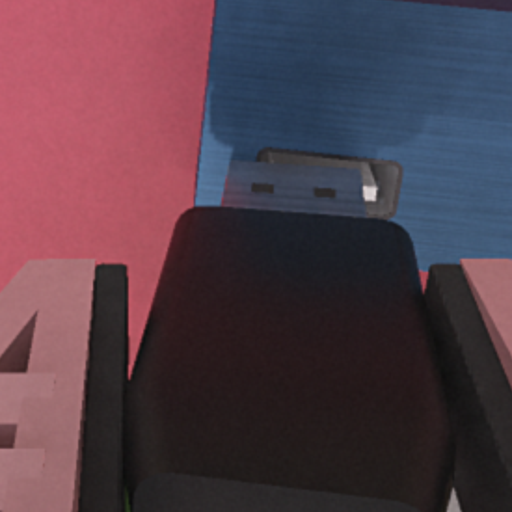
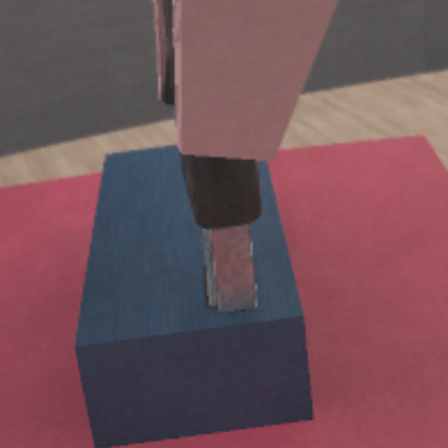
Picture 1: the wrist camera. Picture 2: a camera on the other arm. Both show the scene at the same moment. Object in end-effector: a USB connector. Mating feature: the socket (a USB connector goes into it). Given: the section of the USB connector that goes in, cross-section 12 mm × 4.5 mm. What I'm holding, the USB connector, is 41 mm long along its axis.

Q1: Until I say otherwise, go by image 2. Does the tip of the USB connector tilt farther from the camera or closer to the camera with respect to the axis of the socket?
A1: farther

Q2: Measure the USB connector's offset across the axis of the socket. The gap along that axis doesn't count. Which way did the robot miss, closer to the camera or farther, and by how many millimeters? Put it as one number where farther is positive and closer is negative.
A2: -3 mm

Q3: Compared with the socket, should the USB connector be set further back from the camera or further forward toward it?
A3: Further back

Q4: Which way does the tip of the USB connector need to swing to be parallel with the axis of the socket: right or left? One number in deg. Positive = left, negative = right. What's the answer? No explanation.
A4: 0

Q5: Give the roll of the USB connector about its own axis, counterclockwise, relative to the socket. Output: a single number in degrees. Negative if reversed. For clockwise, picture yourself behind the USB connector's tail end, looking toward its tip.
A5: 5

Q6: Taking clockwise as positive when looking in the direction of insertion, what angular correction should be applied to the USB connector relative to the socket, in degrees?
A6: 5°

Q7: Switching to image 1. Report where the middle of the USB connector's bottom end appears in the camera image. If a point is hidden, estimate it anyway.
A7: (293, 185)

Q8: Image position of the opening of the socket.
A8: (326, 183)

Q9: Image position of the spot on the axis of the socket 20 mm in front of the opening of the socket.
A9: (356, 306)

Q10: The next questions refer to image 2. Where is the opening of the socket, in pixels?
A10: (228, 282)

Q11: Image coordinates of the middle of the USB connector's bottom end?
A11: (231, 287)

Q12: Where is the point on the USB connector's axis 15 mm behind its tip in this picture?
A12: (218, 170)

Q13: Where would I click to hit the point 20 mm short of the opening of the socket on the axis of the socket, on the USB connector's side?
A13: (210, 122)

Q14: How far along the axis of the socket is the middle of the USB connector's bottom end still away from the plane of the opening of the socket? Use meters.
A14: 0.001 m

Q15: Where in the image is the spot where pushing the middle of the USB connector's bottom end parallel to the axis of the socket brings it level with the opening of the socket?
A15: (232, 292)

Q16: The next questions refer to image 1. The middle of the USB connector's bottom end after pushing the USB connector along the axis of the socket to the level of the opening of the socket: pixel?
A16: (293, 182)
